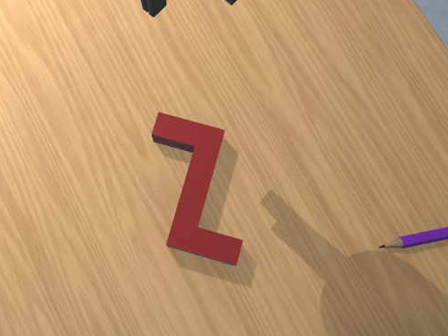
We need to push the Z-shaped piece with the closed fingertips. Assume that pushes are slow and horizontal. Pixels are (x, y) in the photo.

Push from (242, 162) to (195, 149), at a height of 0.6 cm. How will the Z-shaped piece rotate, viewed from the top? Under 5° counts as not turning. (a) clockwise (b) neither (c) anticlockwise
c
